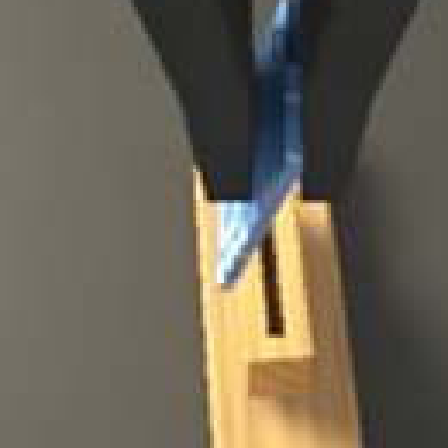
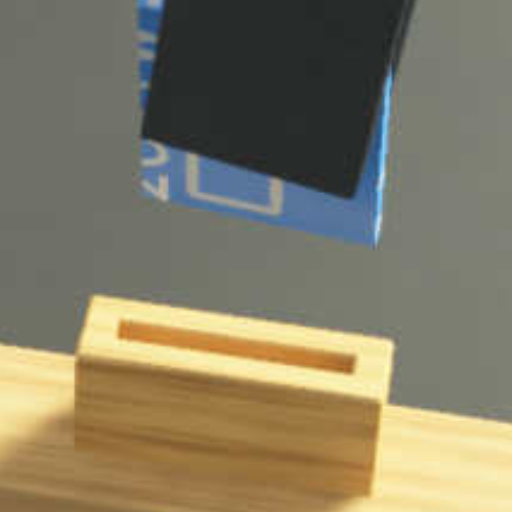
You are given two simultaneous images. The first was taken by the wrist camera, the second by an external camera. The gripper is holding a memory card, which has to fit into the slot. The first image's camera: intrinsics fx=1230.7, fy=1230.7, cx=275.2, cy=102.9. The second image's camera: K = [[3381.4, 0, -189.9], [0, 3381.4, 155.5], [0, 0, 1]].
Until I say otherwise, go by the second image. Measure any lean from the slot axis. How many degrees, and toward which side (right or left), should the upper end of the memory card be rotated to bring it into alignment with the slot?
2° to the right
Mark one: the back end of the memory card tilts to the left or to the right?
left
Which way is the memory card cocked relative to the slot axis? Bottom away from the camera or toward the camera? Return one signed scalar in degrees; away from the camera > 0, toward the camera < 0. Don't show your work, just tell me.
+15
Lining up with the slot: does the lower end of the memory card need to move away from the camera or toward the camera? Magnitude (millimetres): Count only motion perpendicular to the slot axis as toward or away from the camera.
toward, 5.8 mm
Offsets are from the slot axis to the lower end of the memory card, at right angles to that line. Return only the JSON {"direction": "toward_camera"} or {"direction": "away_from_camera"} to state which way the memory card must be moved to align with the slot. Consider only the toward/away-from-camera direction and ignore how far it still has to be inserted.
{"direction": "toward_camera"}
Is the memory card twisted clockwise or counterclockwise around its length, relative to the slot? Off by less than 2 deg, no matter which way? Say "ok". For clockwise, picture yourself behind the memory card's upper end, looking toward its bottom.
clockwise
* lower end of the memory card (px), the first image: (226, 211)
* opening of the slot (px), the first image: (269, 257)
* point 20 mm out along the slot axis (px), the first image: (270, 189)
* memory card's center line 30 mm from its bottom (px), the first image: (288, 89)
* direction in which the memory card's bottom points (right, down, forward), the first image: [-0.27, 0.54, 0.79]
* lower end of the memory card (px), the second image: (260, 214)
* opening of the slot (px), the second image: (234, 346)
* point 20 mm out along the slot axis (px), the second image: (245, 198)
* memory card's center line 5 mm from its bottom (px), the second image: (261, 186)
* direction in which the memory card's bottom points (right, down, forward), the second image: [0.10, 0.58, 0.81]
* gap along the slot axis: 13.2 mm
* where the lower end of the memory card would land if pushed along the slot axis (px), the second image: (253, 309)
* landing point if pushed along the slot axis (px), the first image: (228, 254)
